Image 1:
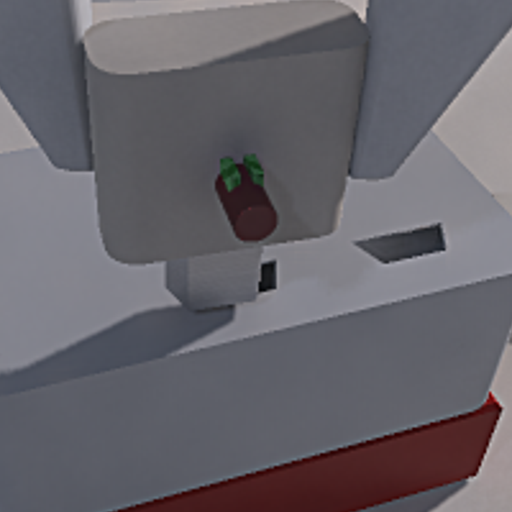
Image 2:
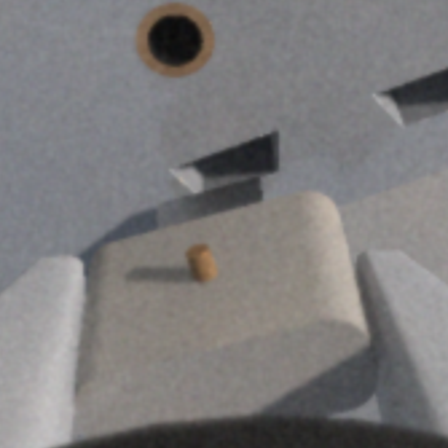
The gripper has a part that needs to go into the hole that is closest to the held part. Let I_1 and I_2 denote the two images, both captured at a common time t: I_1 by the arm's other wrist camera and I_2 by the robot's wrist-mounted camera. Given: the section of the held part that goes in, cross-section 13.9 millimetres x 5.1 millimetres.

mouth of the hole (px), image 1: (234, 283)
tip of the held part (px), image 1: (217, 294)
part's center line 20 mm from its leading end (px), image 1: (222, 175)
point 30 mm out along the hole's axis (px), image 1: (244, 96)
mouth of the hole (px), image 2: (231, 168)
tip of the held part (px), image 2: (214, 205)
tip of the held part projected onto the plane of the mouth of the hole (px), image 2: (213, 198)
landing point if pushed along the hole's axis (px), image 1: (217, 303)
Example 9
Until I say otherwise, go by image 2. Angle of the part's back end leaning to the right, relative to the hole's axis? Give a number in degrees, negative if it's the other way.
0.0
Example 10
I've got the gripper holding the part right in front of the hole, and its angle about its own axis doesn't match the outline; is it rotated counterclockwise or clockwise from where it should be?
It's rotated 5.1° clockwise from where it should be.
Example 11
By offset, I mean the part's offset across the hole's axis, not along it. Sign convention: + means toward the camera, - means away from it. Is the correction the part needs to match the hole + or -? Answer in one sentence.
The correction is +.
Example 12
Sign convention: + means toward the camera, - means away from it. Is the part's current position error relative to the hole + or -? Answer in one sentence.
The error is -.
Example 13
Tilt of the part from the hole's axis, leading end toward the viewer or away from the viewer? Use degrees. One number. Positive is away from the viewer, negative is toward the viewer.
0.0
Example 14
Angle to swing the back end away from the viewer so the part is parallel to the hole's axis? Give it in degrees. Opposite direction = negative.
0.0
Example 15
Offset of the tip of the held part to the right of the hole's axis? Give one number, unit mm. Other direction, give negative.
-2.7
